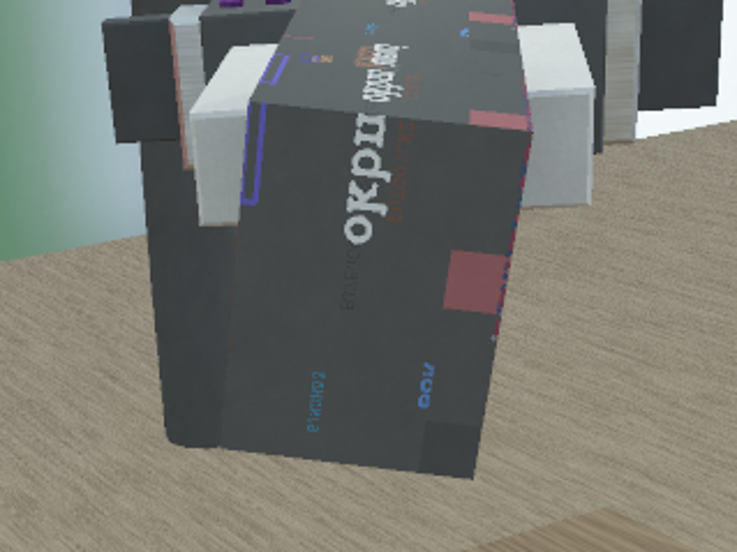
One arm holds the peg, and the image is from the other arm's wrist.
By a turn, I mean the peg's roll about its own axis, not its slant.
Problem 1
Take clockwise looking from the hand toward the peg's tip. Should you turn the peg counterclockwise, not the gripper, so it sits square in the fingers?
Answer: no
